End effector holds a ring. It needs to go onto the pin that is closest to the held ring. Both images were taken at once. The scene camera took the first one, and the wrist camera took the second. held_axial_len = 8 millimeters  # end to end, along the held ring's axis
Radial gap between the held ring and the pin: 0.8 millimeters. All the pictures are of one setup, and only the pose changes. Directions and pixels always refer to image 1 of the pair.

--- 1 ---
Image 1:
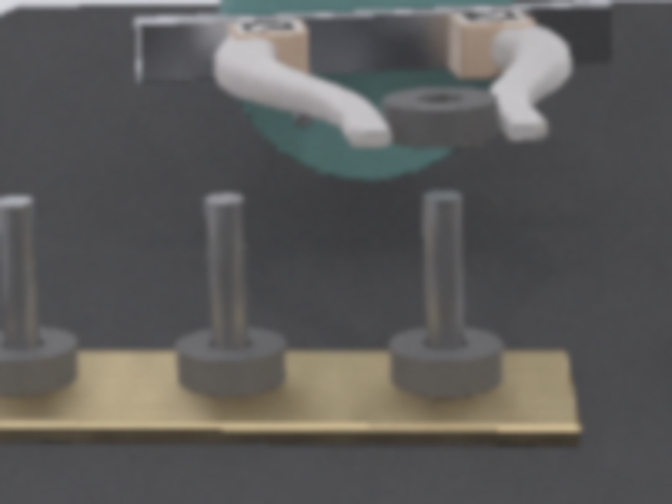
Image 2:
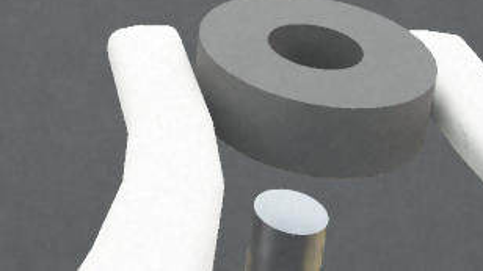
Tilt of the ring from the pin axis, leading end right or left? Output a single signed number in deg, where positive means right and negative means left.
0.0
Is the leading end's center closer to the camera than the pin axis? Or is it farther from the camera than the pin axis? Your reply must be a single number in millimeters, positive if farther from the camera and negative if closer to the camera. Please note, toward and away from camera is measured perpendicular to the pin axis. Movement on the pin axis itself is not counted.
0.1
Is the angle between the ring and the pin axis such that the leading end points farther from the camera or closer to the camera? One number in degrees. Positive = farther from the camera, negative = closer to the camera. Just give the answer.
0.0
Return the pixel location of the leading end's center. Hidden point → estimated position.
x=441, y=136
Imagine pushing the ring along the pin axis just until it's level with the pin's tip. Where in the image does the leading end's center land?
x=442, y=195

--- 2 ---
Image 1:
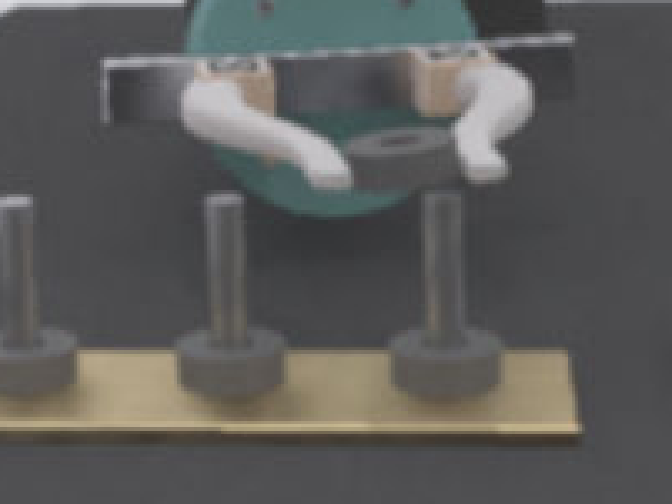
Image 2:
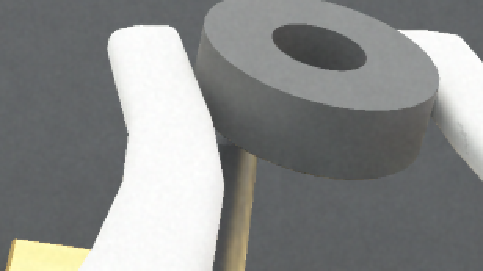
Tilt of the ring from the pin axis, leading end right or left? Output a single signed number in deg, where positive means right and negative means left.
5.4
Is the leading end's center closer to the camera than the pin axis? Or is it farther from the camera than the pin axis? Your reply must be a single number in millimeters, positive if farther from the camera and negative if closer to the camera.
1.6
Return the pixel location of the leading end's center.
x=404, y=178
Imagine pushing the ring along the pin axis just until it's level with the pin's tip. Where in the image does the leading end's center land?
x=404, y=194
